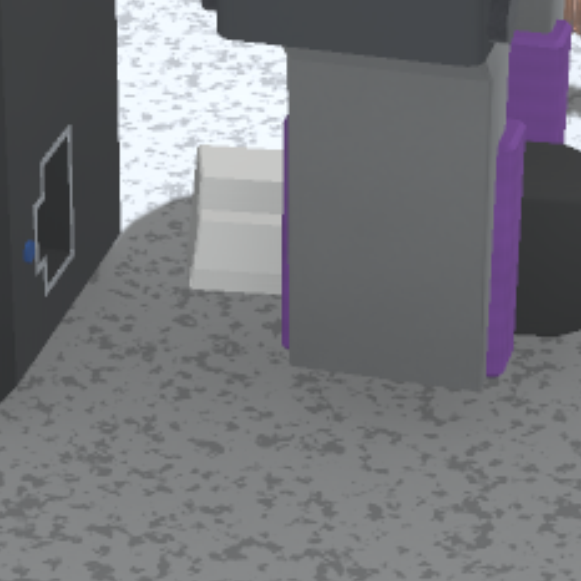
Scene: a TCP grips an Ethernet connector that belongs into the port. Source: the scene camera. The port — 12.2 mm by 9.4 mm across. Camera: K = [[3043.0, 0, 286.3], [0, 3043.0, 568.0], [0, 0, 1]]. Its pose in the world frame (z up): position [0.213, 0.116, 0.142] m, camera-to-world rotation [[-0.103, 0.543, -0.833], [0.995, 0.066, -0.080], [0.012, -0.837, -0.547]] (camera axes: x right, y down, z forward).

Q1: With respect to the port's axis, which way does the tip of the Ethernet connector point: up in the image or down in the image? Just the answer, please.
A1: down

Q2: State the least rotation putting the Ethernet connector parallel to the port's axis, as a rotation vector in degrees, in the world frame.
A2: [6, -1, -19]

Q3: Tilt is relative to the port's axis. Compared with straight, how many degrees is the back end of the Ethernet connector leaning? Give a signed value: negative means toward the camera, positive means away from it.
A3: +19°

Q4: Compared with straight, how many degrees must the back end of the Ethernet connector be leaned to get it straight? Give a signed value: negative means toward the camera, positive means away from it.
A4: -19°

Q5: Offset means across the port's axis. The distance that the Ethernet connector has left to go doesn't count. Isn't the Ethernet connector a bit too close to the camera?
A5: No

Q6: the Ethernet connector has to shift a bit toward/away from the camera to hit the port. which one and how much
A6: toward, 3.4 mm

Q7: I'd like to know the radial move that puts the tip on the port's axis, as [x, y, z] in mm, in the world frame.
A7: [3.5, -0.5, 0.7]
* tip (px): (193, 216)
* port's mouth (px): (57, 210)
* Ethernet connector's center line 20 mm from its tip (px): (406, 230)
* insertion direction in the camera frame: [-0.97, -0.15, 0.21]
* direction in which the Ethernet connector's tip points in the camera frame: [-0.99, -0.05, -0.12]
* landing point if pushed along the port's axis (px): (69, 200)
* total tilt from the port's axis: 20 degrees
